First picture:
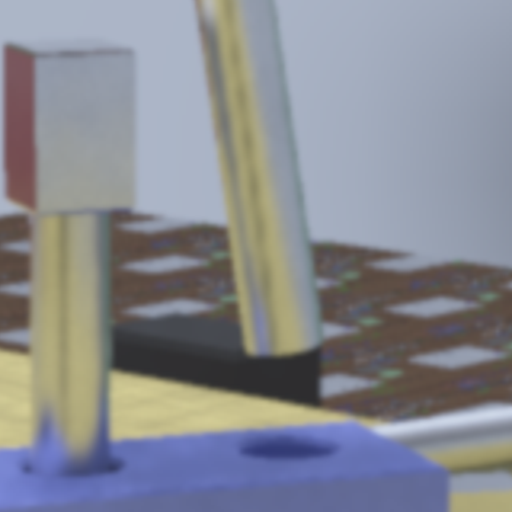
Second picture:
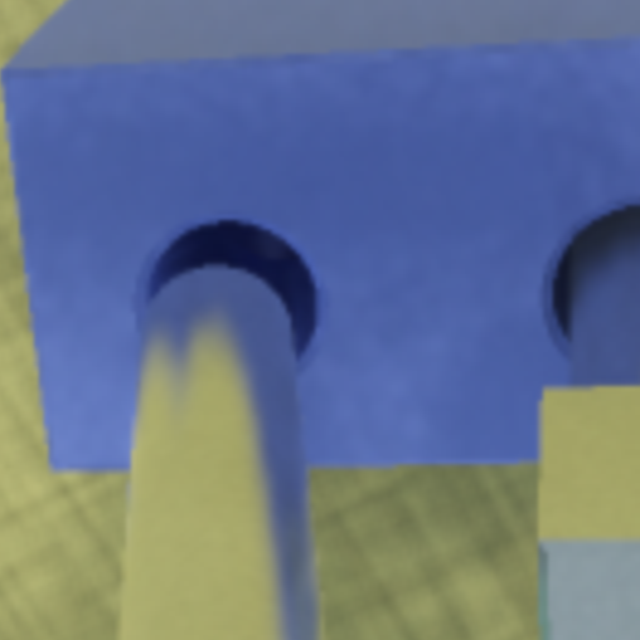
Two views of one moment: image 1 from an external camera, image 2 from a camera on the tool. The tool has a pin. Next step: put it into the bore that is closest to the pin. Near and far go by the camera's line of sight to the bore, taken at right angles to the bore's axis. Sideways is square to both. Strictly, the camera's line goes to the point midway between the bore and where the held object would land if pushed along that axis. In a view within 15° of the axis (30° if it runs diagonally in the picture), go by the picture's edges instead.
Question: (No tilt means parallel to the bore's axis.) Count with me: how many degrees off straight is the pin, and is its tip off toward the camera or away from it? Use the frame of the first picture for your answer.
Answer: 3 degrees, away from the camera.
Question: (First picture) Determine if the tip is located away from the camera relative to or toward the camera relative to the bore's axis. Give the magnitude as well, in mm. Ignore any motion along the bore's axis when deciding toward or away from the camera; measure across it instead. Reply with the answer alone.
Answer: 3.2 mm toward
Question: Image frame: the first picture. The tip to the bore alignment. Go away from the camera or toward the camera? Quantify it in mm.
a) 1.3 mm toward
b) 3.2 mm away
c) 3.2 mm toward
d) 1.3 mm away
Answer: b
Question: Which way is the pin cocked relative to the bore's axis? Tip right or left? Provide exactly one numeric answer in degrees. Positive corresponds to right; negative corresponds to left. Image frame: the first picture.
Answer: +8
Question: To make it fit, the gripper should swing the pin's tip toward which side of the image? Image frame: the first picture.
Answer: Left
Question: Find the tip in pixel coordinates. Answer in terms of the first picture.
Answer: (285, 344)
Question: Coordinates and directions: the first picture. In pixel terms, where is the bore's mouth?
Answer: (286, 447)
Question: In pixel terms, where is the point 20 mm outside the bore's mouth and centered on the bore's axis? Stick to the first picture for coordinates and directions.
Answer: (286, 299)
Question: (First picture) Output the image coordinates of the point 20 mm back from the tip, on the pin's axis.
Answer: (263, 198)
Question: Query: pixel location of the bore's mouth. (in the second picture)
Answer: (230, 308)
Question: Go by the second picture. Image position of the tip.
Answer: (216, 340)
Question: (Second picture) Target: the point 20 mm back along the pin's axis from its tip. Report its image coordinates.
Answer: (218, 455)
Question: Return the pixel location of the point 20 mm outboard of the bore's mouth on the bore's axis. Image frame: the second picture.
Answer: (189, 410)
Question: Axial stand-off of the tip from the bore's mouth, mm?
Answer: 14.6 mm
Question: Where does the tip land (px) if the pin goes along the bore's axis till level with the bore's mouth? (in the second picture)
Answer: (244, 270)
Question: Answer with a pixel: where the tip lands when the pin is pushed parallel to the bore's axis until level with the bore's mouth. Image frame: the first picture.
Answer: (285, 452)
